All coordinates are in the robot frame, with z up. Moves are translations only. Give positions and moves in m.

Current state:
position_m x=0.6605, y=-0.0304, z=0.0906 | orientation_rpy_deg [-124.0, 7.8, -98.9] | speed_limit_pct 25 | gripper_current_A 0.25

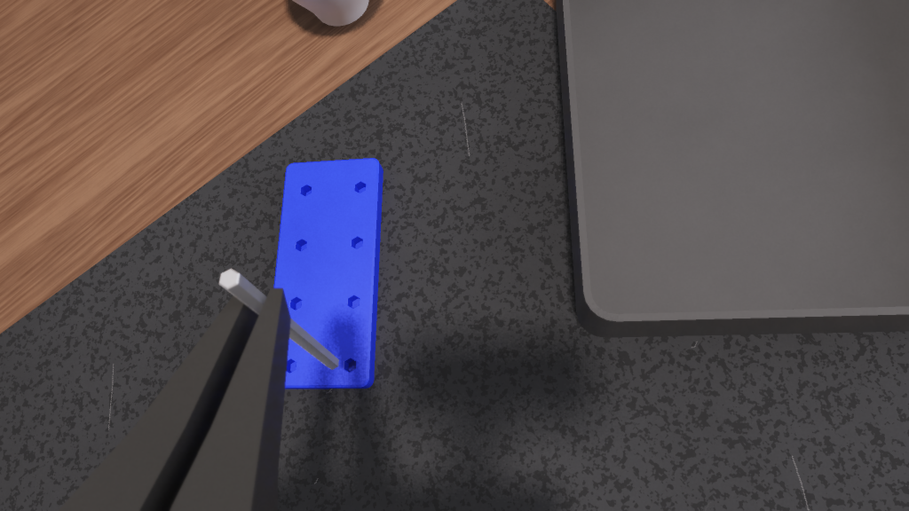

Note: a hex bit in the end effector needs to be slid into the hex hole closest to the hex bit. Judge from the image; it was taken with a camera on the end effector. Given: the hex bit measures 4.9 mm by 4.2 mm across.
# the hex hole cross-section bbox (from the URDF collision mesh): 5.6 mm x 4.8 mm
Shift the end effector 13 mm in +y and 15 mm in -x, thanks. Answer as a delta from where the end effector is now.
x=-0.0150, y=0.0130, z=0.0000
